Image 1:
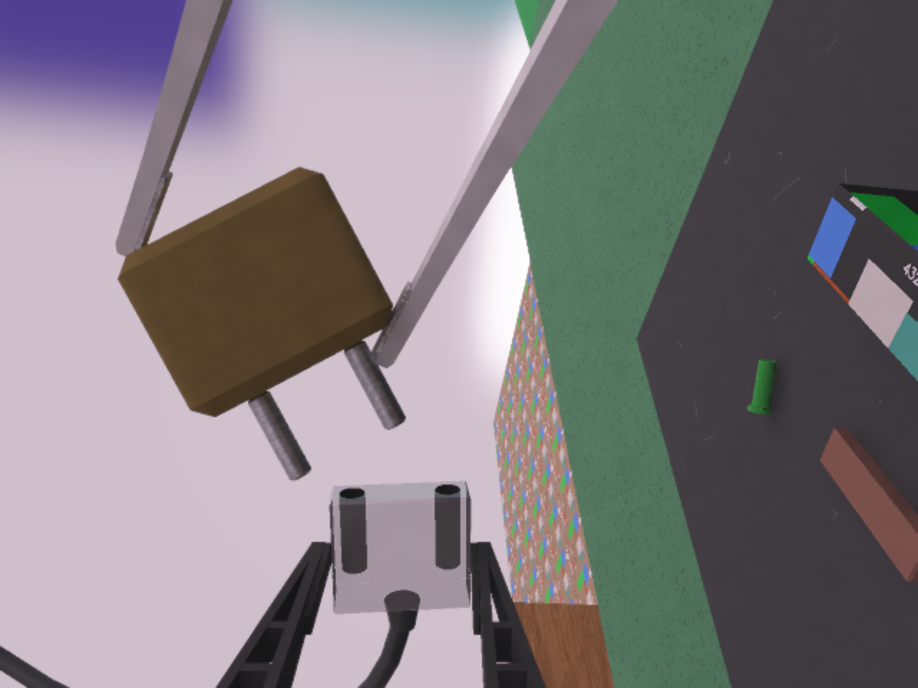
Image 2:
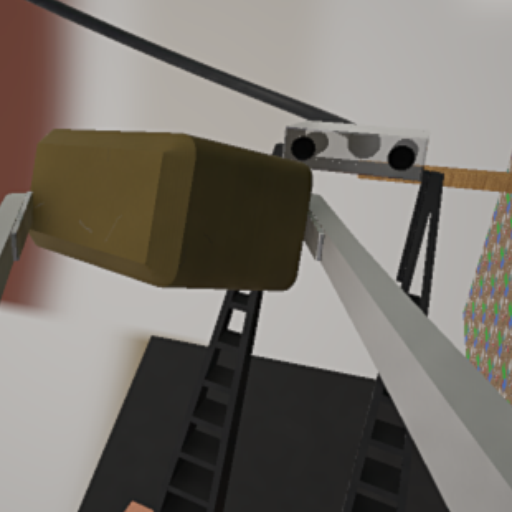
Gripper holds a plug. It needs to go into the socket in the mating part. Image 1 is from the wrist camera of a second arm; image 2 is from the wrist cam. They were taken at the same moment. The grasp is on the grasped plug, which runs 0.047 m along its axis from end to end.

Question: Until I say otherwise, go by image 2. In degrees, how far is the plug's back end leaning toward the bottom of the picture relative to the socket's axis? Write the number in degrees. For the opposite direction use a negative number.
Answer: -13
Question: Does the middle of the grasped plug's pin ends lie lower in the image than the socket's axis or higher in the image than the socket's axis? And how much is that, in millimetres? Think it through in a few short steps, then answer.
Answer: Leading end at [283, 223], socket at [350, 153]
Gap along the axis ≈ 14.2 mm
Pushed straight in, it lands at [298, 210]
Its miss has a component of 60.4 px toward the bottom of the picture
Scale that way ≈ 4.76 px/mm
Offset = 60.4 / 4.76 = 12.7 mm
Answer: Lower, 12.7 mm
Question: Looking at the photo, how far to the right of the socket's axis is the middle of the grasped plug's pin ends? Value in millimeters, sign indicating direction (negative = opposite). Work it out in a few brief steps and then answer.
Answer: Leading end at [283, 223], socket at [350, 153]
Gap along the axis ≈ 14.2 mm
Pushed straight in, it lands at [298, 210]
Its miss has a component of 48.2 px left
Scale that way ≈ 4.96 px/mm
Offset = 48.2 / 4.96 = 9.7 mm
Answer: -9.7
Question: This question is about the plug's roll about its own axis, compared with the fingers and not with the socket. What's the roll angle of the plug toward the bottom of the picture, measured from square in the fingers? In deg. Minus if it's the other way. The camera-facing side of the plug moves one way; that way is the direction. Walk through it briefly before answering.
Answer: Across its leading end, its midline runs from [282, 234] to [285, 212]
Square in the fingers, that would run from [284, 234] to [283, 212]
So it's rolled about 14° toward the bottom of the picture
Answer: 14
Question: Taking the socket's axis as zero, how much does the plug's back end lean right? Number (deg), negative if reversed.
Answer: -26
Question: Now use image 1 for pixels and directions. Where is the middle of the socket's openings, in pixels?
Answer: [400, 491]
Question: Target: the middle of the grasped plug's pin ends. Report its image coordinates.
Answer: [349, 450]
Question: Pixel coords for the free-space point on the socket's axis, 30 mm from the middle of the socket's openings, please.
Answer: [397, 345]
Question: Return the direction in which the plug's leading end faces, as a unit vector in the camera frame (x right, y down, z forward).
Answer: [0.47, 0.88, 0.06]
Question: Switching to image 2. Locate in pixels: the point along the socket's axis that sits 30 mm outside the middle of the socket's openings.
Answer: [326, 171]
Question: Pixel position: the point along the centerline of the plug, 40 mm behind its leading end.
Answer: [120, 200]
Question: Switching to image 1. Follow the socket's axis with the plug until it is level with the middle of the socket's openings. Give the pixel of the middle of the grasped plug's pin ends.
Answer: [352, 523]
